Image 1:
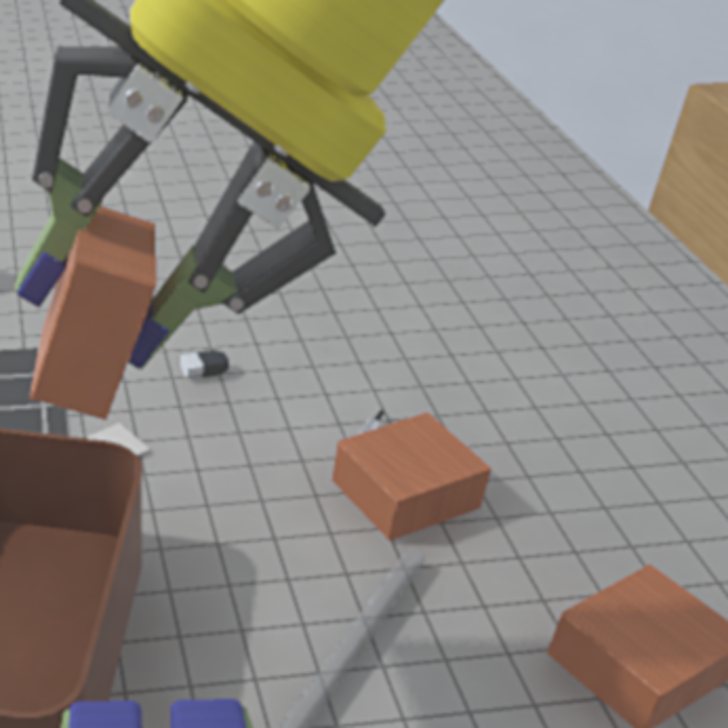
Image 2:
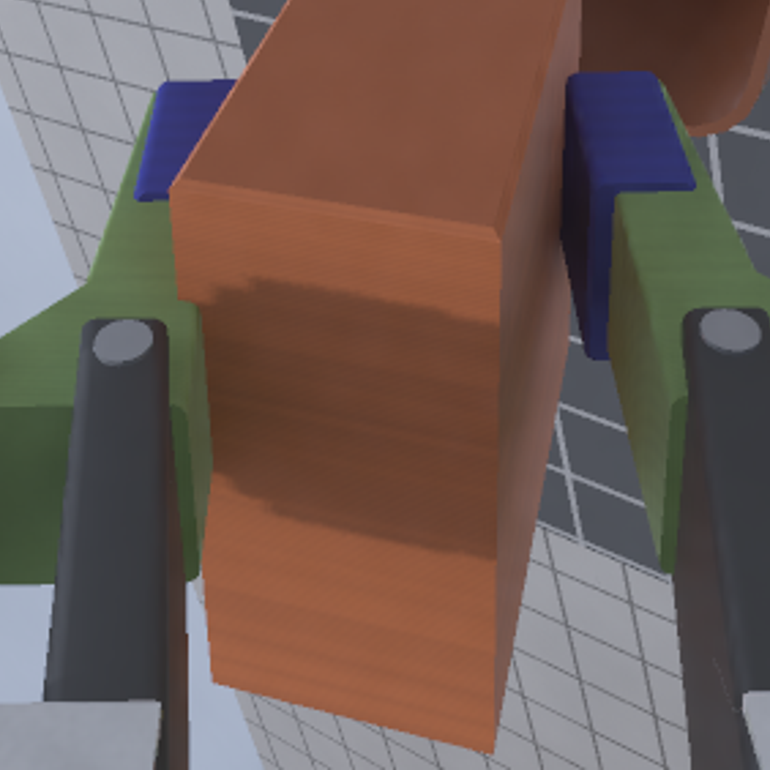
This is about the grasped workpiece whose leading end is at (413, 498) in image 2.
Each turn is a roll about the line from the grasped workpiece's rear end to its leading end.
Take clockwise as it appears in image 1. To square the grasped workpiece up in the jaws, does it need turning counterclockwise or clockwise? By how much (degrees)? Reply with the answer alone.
15.6° clockwise

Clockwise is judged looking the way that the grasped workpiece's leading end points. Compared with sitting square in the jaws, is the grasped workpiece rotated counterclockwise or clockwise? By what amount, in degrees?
15.6° clockwise

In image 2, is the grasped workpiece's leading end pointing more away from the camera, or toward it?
away

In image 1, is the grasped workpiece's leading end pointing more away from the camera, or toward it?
toward
